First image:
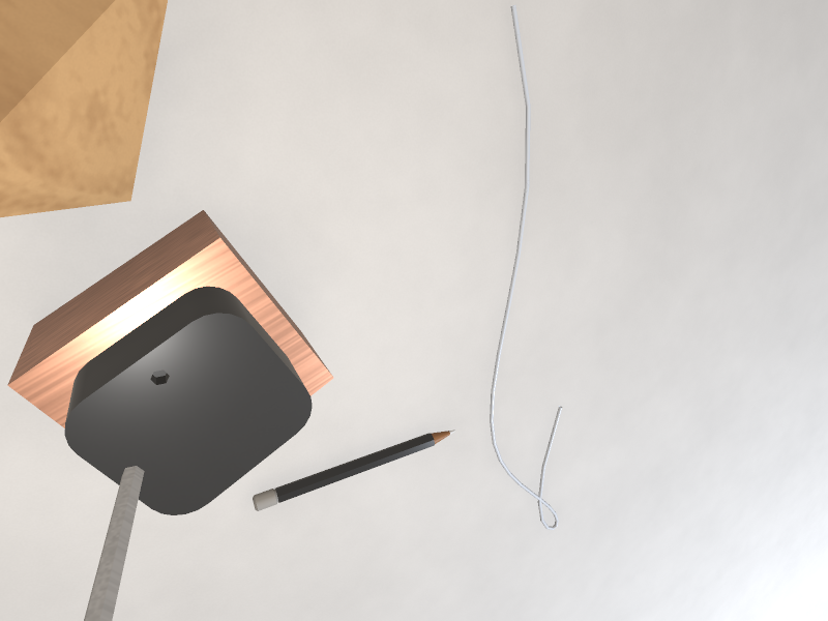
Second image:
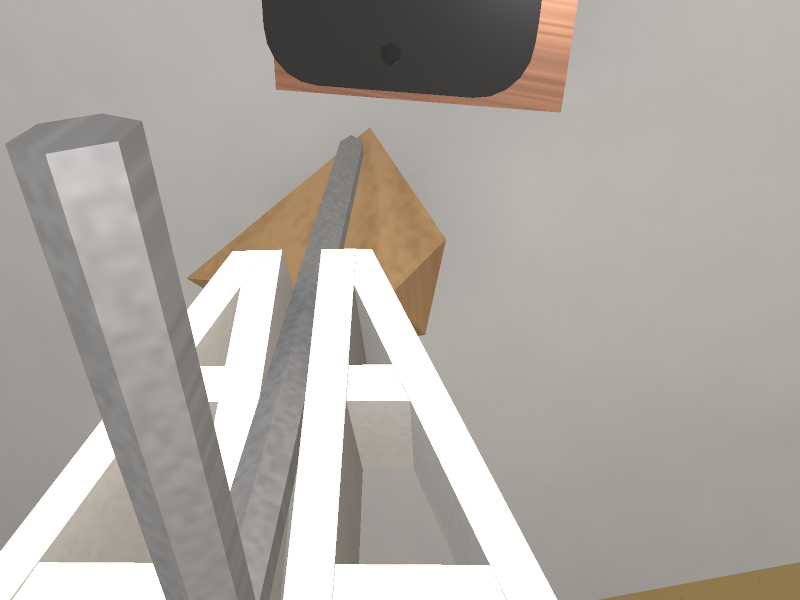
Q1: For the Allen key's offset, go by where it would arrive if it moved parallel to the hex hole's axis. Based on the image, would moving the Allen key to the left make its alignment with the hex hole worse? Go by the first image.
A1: Yes
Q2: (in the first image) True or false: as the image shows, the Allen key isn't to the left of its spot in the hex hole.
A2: False
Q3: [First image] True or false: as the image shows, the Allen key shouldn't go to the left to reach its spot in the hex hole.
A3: True
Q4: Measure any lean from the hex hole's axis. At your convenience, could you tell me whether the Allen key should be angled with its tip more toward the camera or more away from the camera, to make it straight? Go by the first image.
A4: Away
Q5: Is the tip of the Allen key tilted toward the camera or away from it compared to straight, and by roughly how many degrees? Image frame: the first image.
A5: Toward the camera, 5°
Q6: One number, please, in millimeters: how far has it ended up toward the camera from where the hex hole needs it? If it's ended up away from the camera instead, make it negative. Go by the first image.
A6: +2 mm
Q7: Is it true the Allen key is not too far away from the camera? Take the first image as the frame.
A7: Yes
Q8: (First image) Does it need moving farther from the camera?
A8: Yes.
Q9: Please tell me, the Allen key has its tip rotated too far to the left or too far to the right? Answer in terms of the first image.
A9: Too far to the right.
